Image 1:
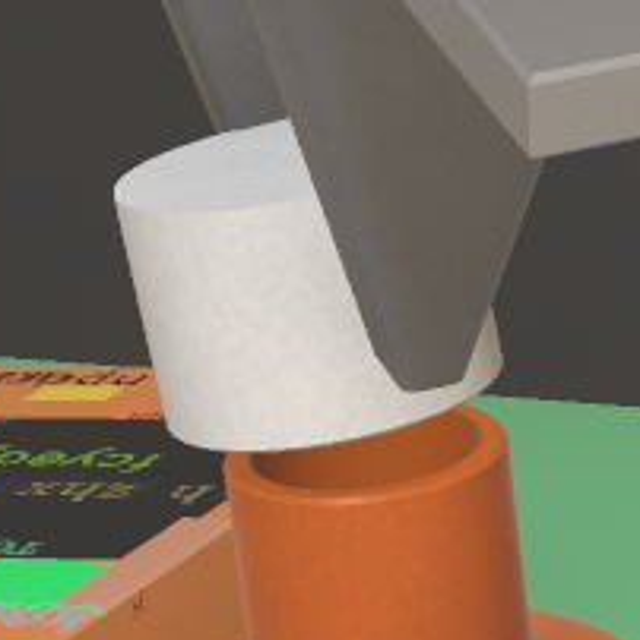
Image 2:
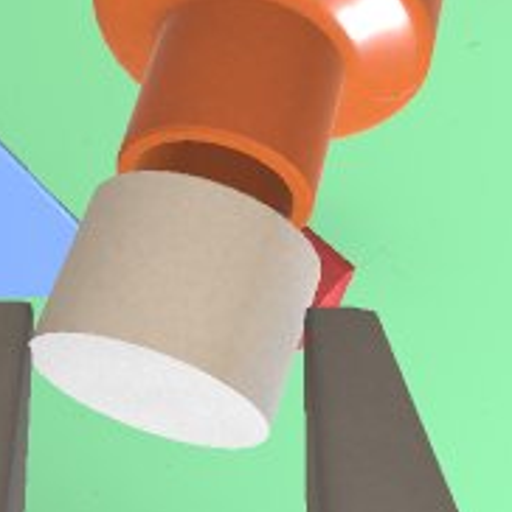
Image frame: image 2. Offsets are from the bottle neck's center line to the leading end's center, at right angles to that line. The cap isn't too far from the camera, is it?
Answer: Yes, it is.
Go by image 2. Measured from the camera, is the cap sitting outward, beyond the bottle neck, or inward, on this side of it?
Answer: Outward
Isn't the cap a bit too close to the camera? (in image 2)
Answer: No
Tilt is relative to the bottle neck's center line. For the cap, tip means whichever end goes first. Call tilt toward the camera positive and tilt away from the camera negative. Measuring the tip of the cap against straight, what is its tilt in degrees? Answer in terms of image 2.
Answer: +4°
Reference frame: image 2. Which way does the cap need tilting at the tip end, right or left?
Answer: Left
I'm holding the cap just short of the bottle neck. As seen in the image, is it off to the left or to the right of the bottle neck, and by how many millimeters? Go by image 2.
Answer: To the right, 1 mm
